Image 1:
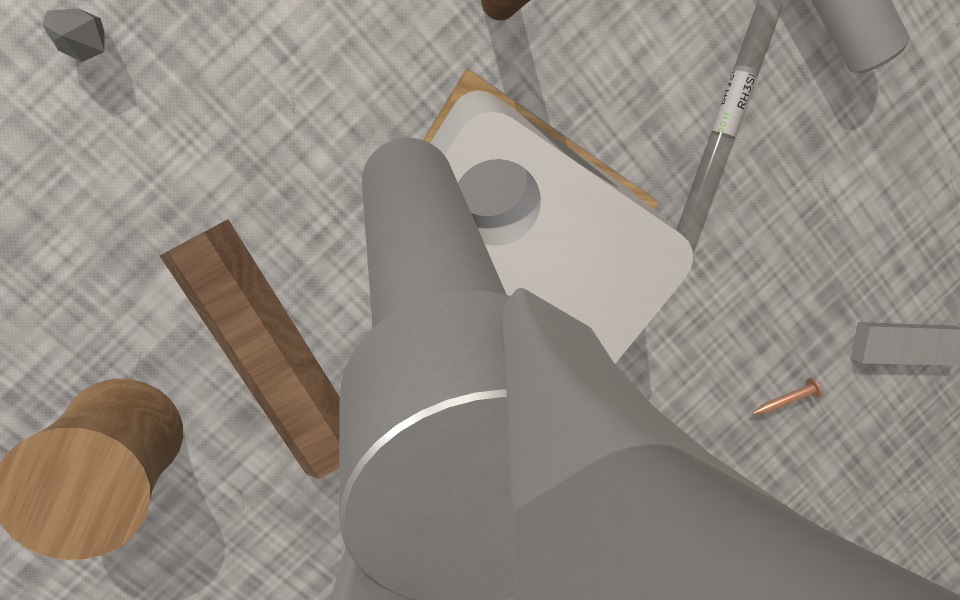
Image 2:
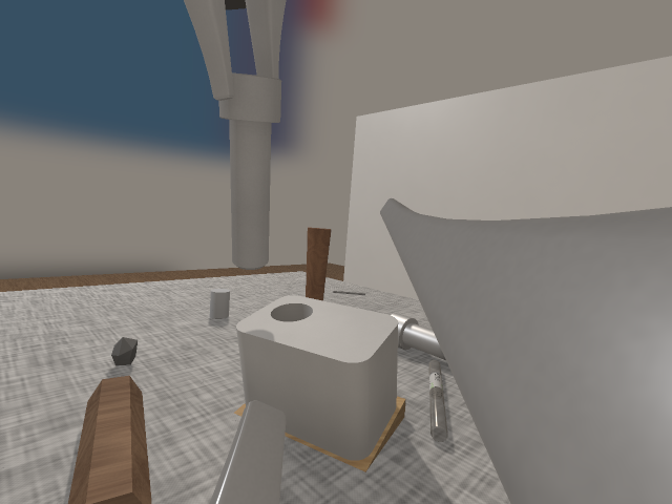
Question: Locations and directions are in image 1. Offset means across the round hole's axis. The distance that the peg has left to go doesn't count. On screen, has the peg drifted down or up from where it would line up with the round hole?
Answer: Up
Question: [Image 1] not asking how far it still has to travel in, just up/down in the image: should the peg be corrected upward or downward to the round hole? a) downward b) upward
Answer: a
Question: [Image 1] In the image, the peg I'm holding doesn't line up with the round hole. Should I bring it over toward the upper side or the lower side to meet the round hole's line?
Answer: lower
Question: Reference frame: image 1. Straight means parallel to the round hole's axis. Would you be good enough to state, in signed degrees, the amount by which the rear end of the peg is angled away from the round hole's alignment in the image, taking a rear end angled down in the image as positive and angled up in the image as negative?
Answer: +7°
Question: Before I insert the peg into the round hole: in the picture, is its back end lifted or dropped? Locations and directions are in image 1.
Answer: Dropped
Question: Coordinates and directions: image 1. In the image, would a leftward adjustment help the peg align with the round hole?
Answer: No
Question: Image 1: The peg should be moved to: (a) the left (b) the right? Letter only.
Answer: b
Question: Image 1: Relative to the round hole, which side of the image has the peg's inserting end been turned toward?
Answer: Left
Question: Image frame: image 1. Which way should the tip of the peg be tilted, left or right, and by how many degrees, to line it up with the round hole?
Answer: Right, 6 degrees
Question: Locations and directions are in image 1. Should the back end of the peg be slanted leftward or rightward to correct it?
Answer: It should be slanted leftward.
